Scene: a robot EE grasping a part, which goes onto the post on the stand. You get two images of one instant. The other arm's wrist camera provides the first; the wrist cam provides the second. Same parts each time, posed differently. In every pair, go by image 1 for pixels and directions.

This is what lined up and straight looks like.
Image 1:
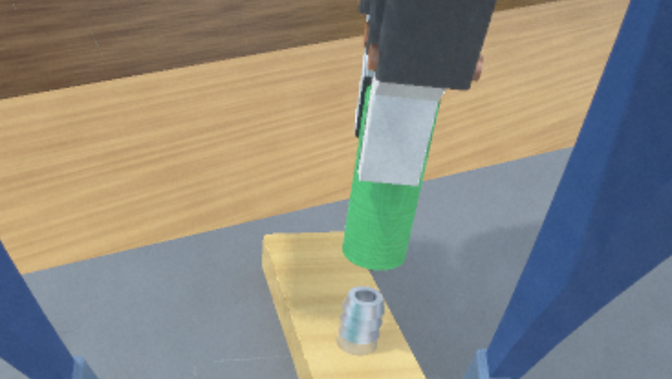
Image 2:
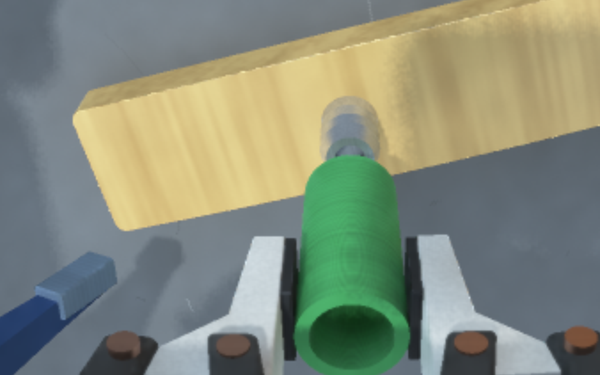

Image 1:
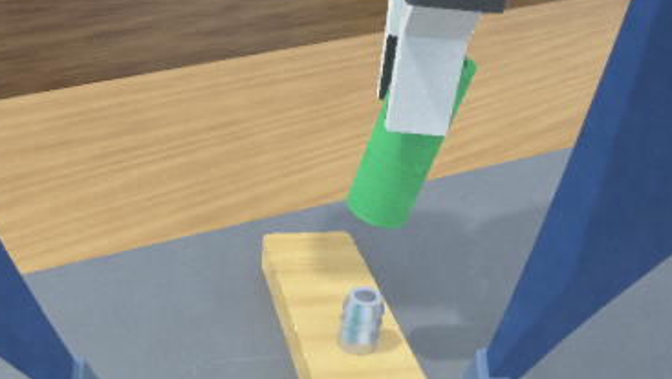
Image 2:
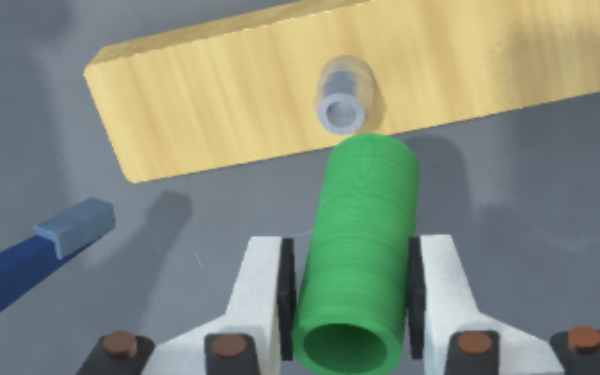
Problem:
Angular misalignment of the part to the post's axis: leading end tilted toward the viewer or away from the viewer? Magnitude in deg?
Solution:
Away, 1°
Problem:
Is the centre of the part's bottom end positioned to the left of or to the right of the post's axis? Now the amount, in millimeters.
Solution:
Left, 1.6 mm
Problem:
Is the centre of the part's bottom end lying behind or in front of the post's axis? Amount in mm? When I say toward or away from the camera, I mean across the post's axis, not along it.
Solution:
Behind, 8.2 mm
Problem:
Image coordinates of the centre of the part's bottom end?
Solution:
[375, 210]

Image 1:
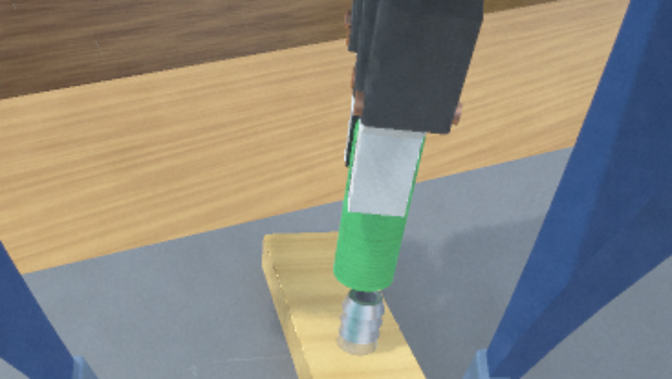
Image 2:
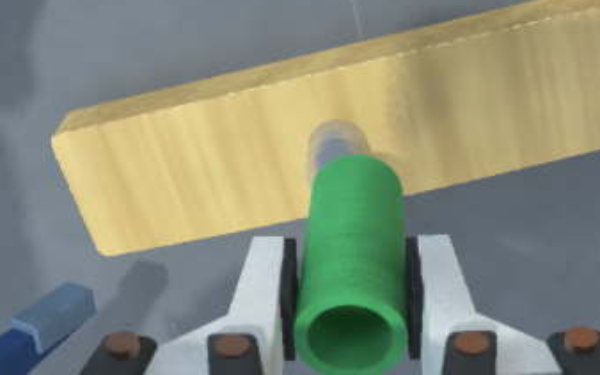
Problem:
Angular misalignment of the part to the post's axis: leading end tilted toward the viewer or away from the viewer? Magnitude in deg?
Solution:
Away, 2°
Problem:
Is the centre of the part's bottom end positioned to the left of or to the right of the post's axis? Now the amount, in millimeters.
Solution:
Left, 1.9 mm
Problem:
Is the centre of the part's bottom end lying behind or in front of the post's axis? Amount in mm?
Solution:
Behind, 3.7 mm
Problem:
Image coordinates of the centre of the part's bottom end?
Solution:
[362, 274]
